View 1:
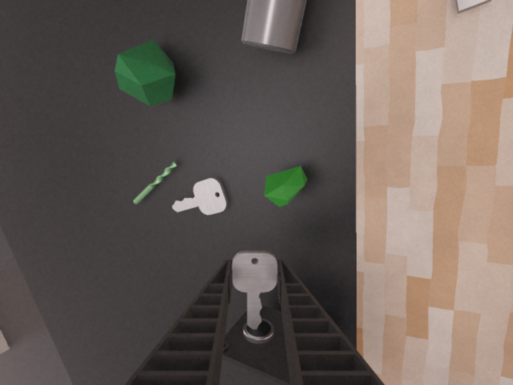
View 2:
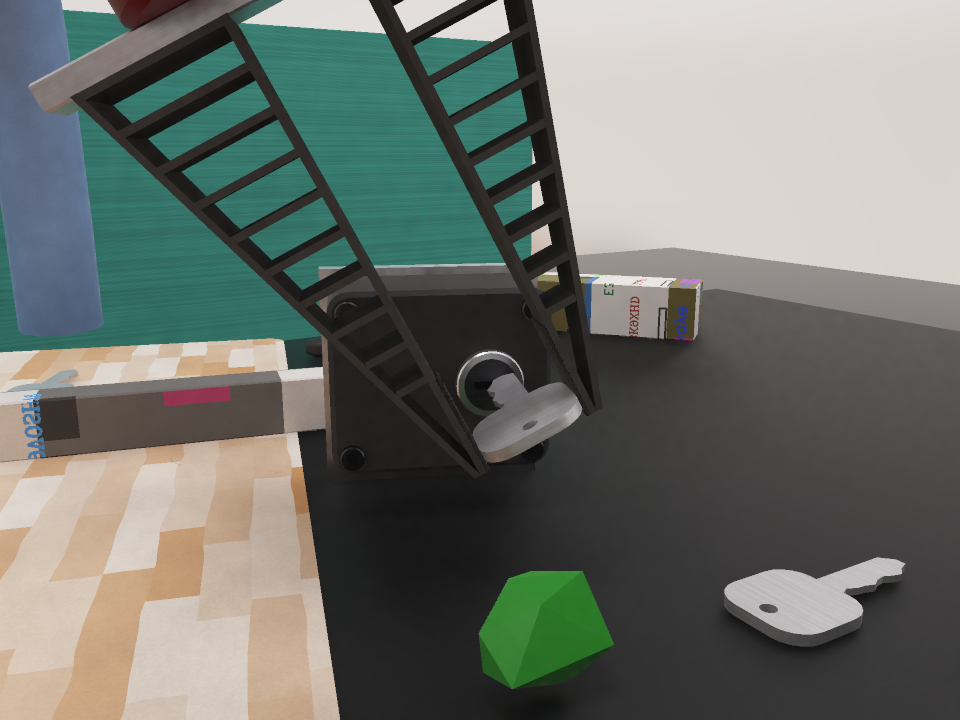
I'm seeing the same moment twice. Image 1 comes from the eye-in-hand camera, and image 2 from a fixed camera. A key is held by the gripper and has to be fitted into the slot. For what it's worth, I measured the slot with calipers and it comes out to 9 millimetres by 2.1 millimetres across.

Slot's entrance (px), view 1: [258, 328]
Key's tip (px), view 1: [254, 327]
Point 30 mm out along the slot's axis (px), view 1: [258, 284]
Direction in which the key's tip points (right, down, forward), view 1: [0.00, 0.95, 0.30]
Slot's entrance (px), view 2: [490, 385]
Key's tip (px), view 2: [498, 380]
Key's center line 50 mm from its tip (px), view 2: [535, 435]
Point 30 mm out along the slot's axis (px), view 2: [511, 417]
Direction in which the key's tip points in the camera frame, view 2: [-0.14, -0.22, 0.96]
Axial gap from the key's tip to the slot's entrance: 0 mm
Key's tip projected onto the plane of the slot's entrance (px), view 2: [498, 380]
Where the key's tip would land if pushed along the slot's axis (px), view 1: [254, 328]
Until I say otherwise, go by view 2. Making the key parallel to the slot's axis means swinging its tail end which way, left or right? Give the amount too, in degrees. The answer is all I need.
Right, 0.6 degrees
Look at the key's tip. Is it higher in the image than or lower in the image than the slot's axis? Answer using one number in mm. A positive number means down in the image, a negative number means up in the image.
-1
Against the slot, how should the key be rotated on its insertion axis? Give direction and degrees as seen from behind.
Clockwise 27.5°
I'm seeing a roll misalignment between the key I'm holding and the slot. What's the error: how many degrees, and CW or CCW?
27.5° CCW
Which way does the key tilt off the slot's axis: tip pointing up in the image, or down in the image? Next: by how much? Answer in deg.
Down, 0.8 degrees
